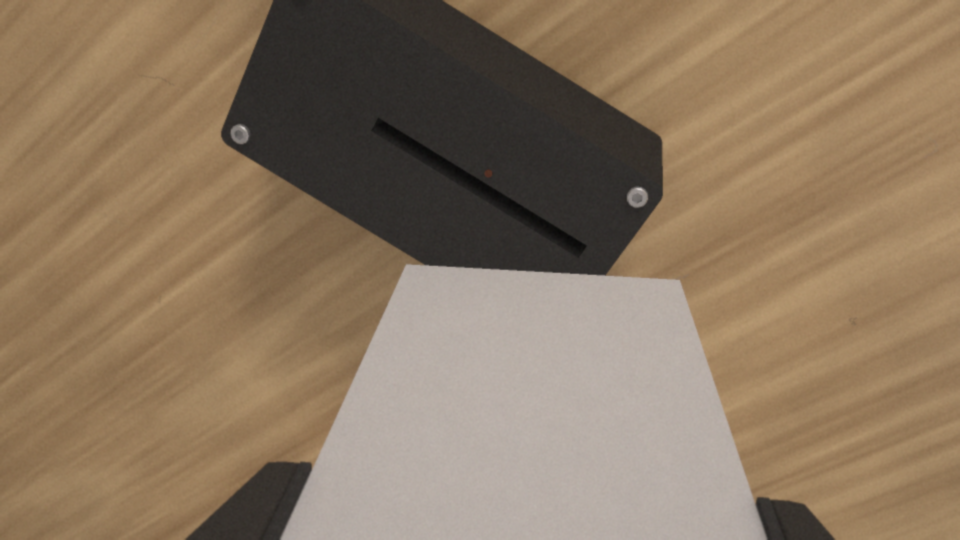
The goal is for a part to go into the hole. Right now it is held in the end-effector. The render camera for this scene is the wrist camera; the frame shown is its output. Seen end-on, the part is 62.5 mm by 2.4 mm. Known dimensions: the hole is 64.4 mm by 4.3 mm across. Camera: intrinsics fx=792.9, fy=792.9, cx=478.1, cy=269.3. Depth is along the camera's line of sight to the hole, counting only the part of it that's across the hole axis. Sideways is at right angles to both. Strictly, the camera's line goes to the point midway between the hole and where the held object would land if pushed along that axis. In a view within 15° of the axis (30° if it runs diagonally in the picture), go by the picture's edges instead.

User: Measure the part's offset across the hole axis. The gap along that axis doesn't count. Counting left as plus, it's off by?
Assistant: -22.8 mm
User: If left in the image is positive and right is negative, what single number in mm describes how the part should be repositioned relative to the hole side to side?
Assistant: +22.8 mm
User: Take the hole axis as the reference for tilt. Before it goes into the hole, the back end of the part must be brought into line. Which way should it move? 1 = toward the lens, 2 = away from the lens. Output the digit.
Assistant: 2
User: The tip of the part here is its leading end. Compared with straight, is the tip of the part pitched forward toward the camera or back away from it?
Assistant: The tip is pitched back away from the camera.
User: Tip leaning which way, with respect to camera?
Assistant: Away from the camera.
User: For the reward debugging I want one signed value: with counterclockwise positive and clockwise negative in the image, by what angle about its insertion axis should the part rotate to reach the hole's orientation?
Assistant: -28.3°
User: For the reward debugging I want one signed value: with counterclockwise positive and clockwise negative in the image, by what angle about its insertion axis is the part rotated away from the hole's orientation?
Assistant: 28.3°
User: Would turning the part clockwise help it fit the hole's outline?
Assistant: Yes.
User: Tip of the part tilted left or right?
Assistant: Left
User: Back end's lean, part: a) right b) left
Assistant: a
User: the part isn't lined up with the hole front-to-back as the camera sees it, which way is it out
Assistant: back, away from the camera
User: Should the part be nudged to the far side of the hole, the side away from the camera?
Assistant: No
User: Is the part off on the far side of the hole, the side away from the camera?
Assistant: Yes
